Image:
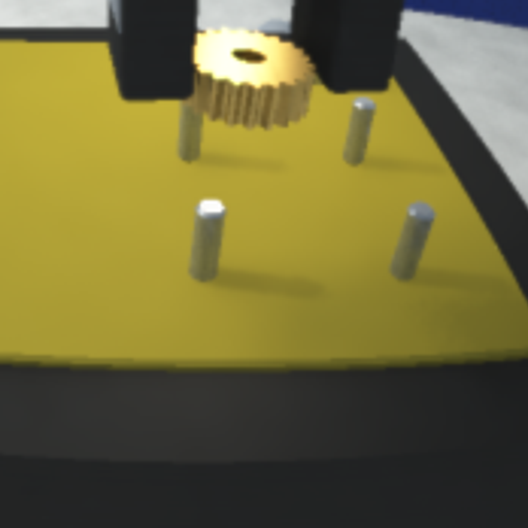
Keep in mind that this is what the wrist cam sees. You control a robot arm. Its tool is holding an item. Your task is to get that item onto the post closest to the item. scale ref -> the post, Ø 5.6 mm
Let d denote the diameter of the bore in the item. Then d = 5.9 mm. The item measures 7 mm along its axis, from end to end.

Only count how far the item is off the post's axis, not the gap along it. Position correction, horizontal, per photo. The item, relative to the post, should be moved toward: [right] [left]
Left
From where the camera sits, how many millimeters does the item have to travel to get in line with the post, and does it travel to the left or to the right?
3.0 mm, to the left
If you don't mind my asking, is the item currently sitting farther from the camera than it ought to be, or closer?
closer
